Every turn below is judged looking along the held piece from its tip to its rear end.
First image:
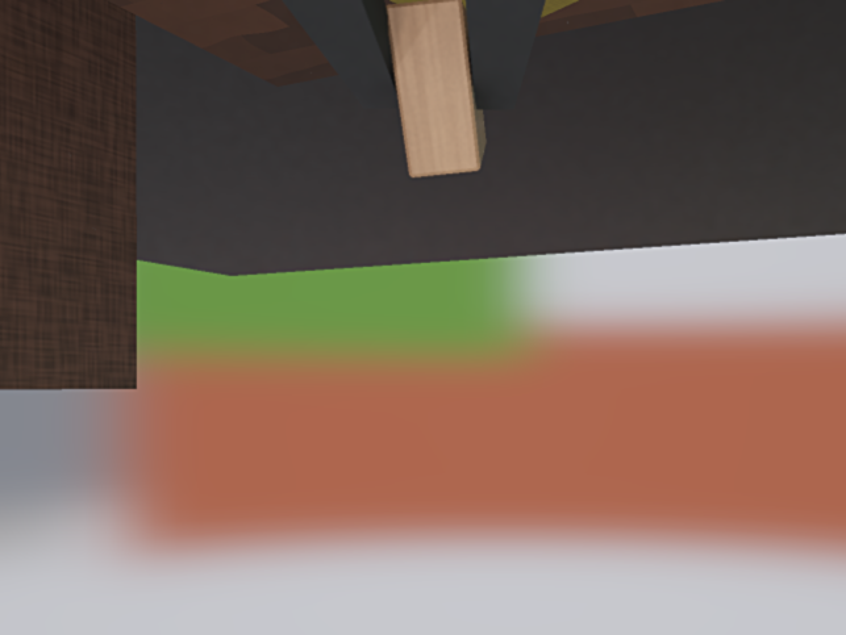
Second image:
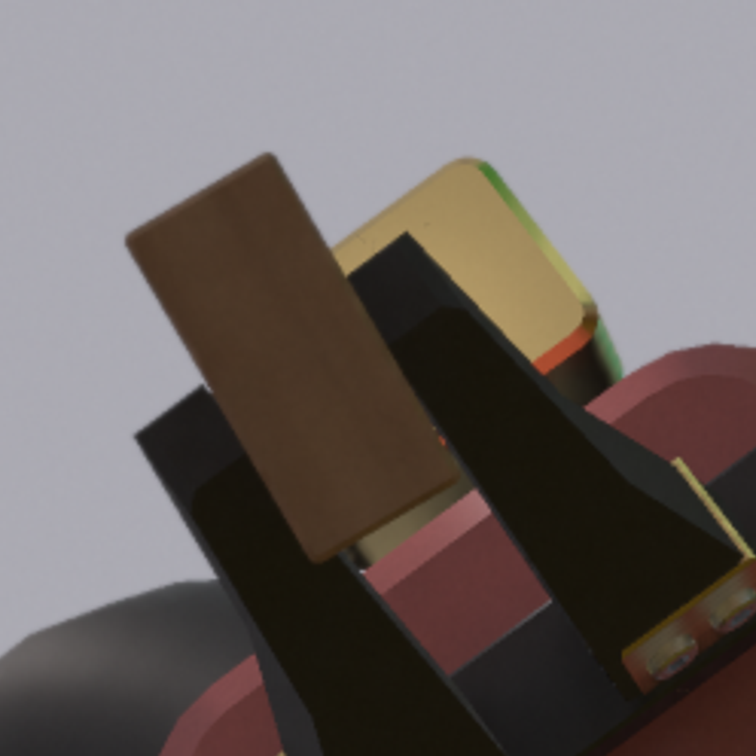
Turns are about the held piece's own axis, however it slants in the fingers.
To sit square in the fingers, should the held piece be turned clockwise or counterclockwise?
Counterclockwise

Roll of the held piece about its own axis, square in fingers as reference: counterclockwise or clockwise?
Clockwise
